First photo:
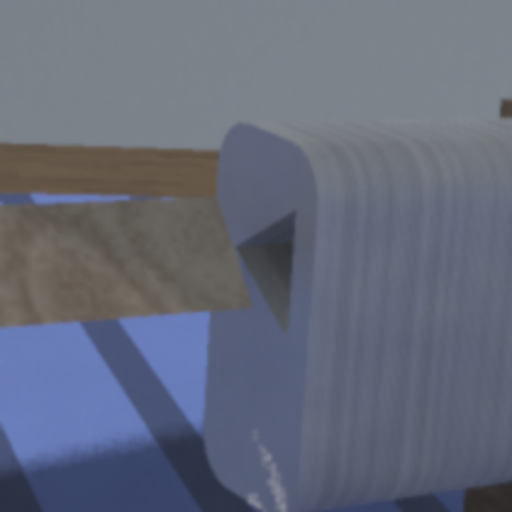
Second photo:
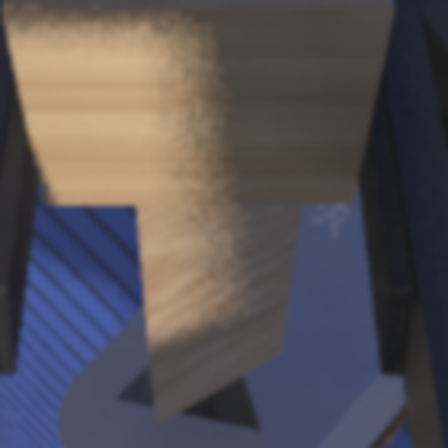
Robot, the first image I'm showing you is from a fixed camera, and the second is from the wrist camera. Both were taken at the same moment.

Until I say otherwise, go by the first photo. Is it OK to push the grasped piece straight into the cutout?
Not yet. Roll the grasped piece 42° clockwise, as seen from its rear end. Then slide it straight in.
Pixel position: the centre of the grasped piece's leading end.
(220, 268)
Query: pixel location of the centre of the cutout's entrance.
(272, 265)
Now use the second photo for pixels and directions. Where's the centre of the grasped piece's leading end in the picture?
(198, 352)
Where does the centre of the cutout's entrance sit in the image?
(197, 372)
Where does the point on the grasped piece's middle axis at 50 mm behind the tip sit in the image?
(198, 173)
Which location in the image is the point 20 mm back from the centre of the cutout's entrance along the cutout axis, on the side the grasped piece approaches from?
(197, 317)
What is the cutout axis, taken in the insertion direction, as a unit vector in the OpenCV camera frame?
[0.00, 0.54, 0.84]
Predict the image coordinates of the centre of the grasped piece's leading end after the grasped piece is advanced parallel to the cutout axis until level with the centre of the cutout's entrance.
(198, 373)
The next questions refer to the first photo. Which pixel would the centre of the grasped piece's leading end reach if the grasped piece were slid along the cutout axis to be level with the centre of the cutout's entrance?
(271, 265)
